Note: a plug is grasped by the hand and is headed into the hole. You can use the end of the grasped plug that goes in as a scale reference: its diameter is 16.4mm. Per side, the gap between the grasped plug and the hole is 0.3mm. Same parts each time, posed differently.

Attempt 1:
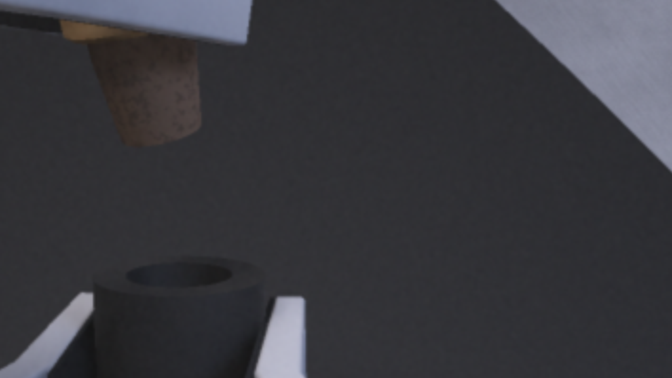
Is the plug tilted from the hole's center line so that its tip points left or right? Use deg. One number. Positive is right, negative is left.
12
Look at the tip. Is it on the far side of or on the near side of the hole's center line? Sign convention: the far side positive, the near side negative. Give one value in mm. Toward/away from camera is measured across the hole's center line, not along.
5.0
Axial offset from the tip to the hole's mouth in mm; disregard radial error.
21.8 mm

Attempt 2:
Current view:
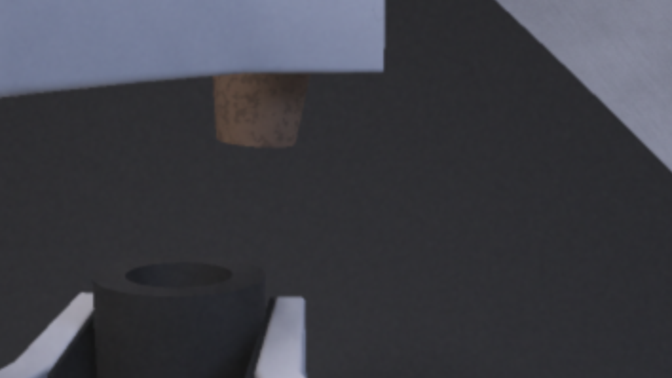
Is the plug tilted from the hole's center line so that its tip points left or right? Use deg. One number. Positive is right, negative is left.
-3
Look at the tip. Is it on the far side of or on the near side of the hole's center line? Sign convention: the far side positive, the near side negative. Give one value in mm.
10.1
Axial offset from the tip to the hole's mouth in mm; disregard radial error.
19.9 mm

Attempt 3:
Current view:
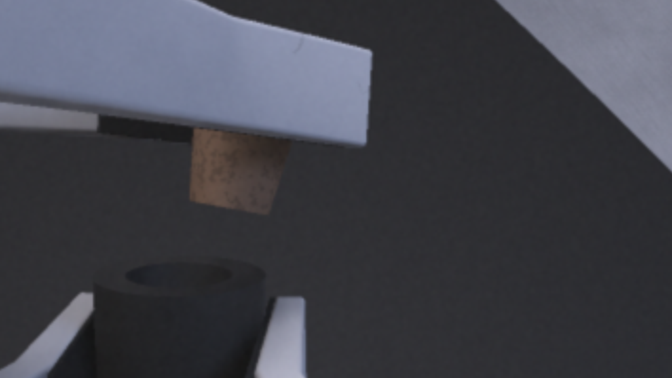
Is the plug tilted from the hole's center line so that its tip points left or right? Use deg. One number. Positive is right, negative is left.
-11
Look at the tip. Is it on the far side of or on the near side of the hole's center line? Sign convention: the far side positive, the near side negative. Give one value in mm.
5.3
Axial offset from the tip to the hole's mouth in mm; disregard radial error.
9.6 mm

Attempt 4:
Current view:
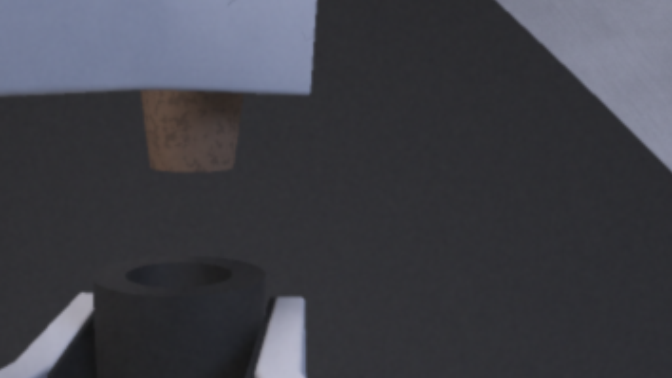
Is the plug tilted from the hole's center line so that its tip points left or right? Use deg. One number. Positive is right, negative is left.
0
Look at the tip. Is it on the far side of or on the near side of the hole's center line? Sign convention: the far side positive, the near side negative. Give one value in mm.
1.4
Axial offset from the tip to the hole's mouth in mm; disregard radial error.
16.7 mm

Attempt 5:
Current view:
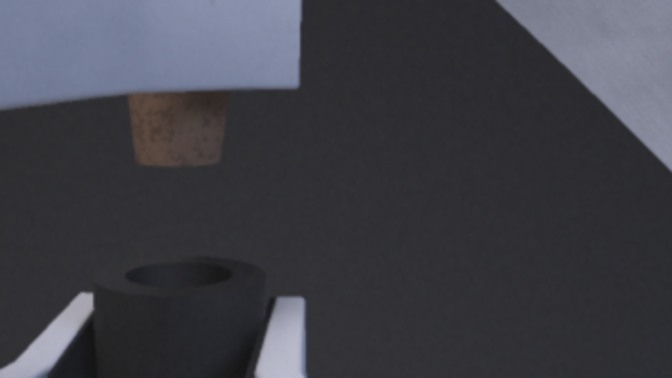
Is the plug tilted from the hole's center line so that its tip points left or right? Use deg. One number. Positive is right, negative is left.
0
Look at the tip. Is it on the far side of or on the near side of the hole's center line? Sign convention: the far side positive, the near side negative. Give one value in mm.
0.0
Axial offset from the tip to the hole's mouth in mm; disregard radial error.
17.7 mm

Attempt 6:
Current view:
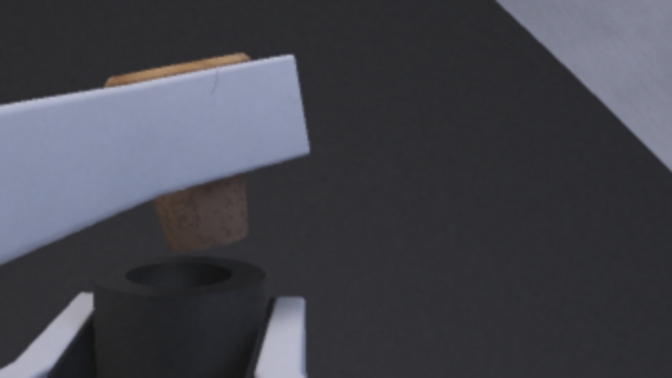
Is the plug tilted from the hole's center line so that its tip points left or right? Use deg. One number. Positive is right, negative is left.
11
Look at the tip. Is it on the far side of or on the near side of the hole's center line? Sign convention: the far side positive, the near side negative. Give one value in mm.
2.9
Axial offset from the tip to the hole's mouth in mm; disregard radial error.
4.7 mm

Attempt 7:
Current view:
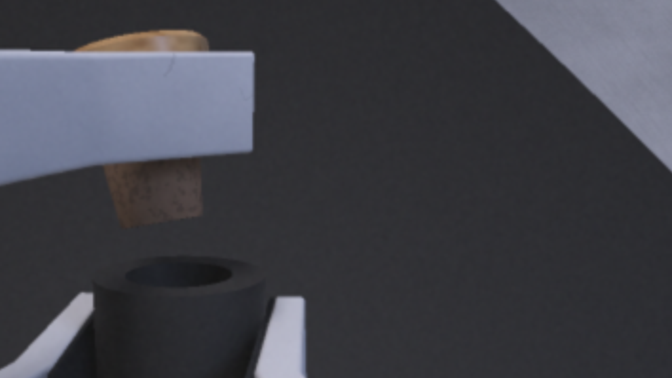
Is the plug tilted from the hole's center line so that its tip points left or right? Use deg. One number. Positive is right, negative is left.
9
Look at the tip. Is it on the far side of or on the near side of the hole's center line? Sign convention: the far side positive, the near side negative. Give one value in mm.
1.9
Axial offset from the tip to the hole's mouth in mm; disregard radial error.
7.9 mm
